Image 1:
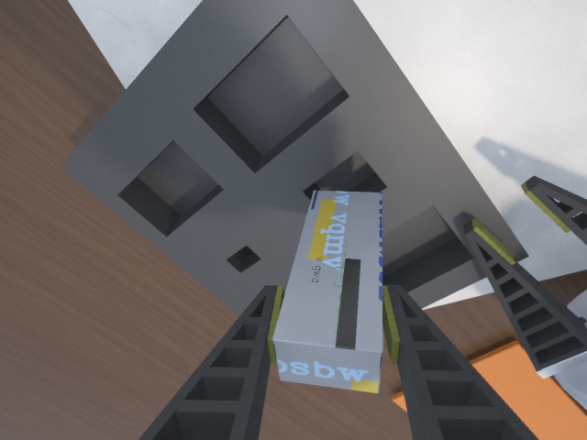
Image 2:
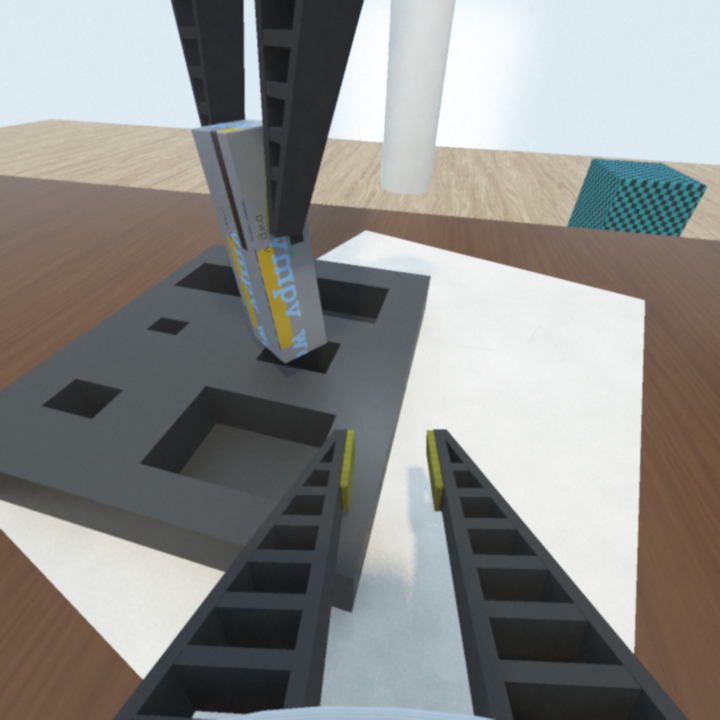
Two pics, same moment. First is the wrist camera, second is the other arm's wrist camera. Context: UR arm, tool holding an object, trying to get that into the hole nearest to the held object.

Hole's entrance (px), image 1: [344, 189]
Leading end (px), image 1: [347, 209]
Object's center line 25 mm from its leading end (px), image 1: [342, 243]
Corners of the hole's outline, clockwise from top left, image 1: [302, 191], [357, 150], [387, 187], [332, 223]
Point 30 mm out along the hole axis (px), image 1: [345, 221]
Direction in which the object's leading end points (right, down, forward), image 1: [0.18, -0.58, 0.80]
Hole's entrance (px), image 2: [299, 351]
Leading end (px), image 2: [288, 338]
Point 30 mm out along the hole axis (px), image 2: [295, 295]
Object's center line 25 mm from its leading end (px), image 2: [276, 288]
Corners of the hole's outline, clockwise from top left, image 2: [277, 331], [341, 343], [325, 374], [255, 359]
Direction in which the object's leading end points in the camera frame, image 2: [0.09, 0.80, 0.60]
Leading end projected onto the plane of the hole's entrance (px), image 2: [290, 357]
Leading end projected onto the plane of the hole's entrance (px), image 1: [346, 199]

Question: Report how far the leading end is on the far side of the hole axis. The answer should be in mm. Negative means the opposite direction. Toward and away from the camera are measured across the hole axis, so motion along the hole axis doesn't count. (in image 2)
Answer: -3.7

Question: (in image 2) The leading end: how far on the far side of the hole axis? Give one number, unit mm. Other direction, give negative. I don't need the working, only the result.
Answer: -3.7

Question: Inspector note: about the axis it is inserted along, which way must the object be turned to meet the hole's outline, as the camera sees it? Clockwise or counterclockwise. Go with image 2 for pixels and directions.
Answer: counterclockwise

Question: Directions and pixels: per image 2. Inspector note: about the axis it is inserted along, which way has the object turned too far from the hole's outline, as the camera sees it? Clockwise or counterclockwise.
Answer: clockwise

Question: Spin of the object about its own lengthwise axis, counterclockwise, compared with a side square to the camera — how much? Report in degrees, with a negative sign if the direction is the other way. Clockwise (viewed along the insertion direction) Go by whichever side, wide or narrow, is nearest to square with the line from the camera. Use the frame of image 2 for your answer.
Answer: 22.3

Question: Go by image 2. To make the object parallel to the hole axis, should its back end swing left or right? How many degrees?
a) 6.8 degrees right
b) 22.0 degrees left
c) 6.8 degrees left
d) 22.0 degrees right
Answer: a

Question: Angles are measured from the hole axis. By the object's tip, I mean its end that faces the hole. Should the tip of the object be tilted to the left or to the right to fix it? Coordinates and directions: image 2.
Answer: The tip should be tilted to the left.

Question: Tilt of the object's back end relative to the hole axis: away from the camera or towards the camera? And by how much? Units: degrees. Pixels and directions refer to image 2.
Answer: 2.9 degrees away

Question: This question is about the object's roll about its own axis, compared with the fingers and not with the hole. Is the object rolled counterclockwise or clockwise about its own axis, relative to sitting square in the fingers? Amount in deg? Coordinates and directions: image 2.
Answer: 0.2 degrees counterclockwise
